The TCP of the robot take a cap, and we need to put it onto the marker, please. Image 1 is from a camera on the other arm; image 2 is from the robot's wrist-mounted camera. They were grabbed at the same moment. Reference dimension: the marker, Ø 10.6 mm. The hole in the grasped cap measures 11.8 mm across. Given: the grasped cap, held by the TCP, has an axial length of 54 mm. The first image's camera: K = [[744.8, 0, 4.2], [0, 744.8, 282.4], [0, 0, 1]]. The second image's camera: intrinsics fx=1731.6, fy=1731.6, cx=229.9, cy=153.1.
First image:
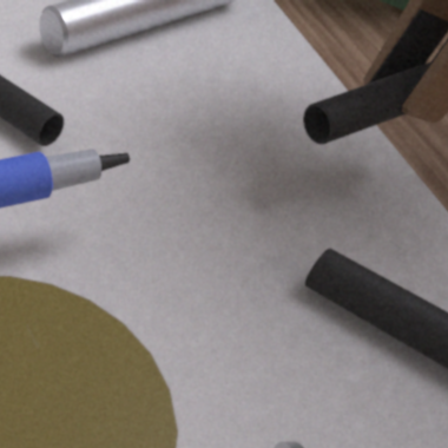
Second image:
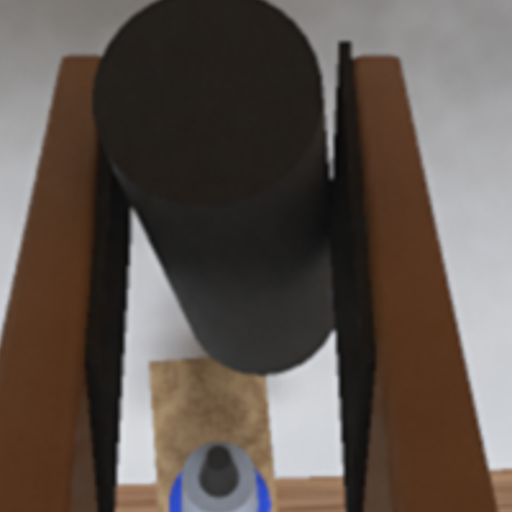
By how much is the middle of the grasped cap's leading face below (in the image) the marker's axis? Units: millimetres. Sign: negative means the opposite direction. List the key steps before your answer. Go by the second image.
Leading end at (262, 299), marker at (218, 457)
Gap along the axis ≈ 64.8 mm
Pushed straight on, it lands at (253, 466)
Its miss has a component of 8.9 px toward the bottom of the picture
Scale that way ≈ 8.06 px/mm
Offset = 8.9 / 8.06 = 1.1 mm
Answer: +1.1

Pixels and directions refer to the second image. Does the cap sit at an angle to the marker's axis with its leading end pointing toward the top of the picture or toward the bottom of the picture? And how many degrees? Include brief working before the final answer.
Leading end at (262, 299)
50 mm back along its center line: (212, 114)
If it were straight, that would be at (276, 43)
The difference has a component of 68.5 px toward the bottom of the picture
At about 14.73 px/mm, that's 68.5 / 14.73 = 4.7 mm
Its tail end leans asin(4.7 / 50) = 5° that way, so its leading end points toward the top of the picture
Answer: up, 5 deg

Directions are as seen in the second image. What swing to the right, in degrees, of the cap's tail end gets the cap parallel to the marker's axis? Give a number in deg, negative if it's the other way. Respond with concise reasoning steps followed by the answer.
Leading end at (262, 299)
50 mm back along its center line: (212, 114)
If it were straight, that would be at (276, 43)
The difference has a component of 64.5 px to the left
At about 16.33 px/mm, that's 64.5 / 16.33 = 3.9 mm
Its tail end leans asin(3.9 / 50) = 4° that way, so its leading end points to the right
Answer: +4
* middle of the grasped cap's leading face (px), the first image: (317, 124)
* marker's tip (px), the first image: (127, 157)
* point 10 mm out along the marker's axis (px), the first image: (157, 151)
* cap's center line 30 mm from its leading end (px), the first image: (391, 97)
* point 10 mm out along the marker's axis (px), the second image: (217, 438)
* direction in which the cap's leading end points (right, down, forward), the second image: [0.08, 0.31, 0.95]
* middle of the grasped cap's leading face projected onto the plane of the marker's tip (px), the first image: (134, 162)
